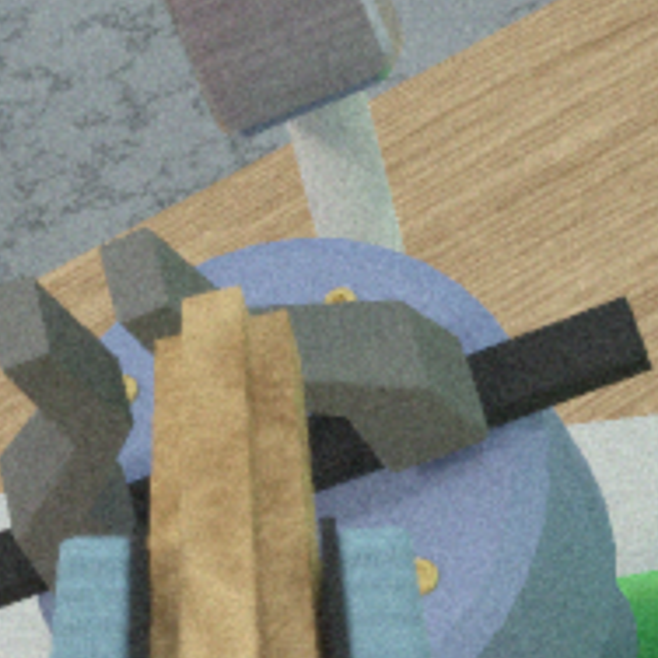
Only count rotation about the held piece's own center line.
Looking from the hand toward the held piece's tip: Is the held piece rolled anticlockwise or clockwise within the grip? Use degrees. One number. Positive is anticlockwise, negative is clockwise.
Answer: 13

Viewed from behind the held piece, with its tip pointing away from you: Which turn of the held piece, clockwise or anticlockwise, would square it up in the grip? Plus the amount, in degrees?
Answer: Clockwise, 13°

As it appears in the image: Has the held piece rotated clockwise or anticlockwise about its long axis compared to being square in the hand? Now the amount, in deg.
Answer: Anticlockwise, 13°

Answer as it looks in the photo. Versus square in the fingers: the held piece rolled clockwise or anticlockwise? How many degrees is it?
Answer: Anticlockwise, 13°
